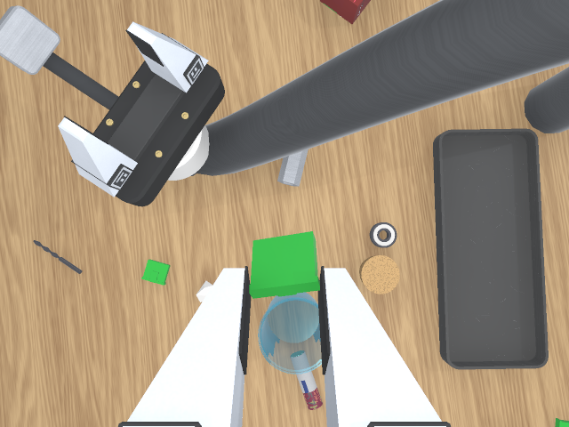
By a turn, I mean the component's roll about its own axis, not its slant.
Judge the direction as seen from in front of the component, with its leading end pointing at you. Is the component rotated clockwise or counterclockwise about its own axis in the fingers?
Clockwise
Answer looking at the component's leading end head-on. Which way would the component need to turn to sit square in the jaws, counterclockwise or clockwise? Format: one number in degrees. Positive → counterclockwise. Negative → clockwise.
15
